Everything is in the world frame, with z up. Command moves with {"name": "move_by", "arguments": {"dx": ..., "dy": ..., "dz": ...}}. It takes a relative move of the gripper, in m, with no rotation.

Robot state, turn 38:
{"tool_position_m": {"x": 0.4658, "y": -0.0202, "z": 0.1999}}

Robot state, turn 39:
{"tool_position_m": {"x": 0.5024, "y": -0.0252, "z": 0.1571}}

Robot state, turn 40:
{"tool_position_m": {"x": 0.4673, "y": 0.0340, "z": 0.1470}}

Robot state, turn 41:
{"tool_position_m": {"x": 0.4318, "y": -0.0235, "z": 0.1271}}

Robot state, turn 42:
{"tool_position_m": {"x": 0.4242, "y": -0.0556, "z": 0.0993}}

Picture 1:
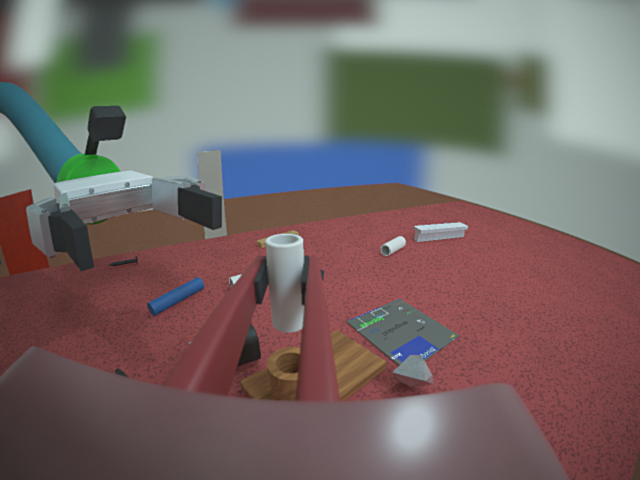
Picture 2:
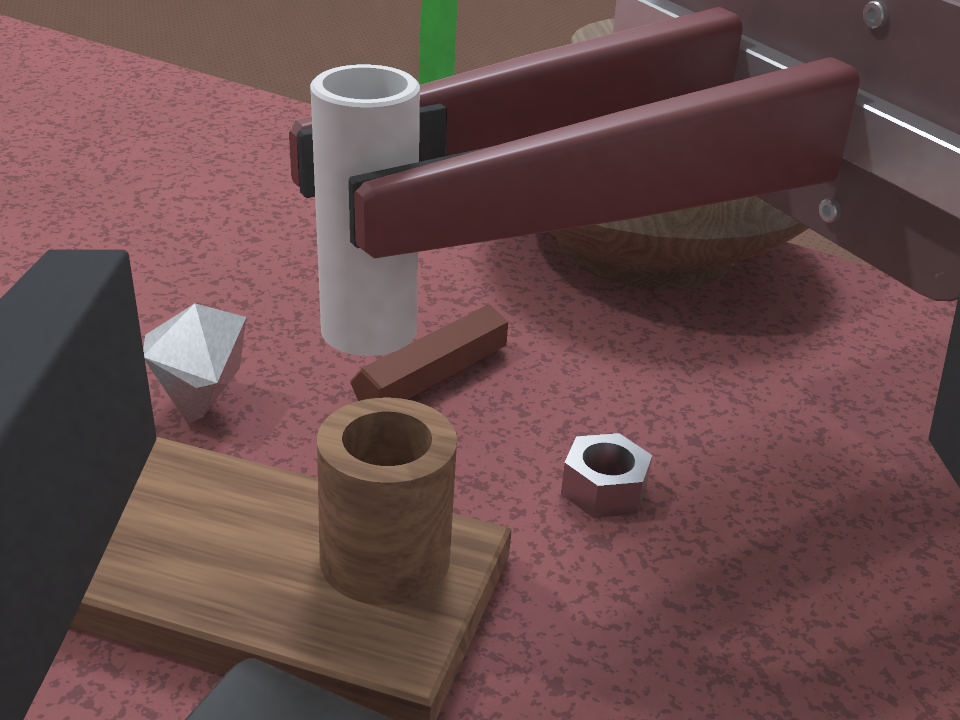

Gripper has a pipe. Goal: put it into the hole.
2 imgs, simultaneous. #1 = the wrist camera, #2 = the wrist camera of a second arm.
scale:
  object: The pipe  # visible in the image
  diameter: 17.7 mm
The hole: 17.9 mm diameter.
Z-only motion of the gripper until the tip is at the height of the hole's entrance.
{"name": "move_by", "arguments": {"dx": 0.0000, "dy": 0.0000, "dz": -0.0268}}
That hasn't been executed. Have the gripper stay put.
{"name": "move_by", "arguments": {"dx": 0.0000, "dy": 0.0000, "dz": 0.0000}}
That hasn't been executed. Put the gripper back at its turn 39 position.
{"name": "move_by", "arguments": {"dx": 0.0782, "dy": 0.0304, "dz": 0.0578}}
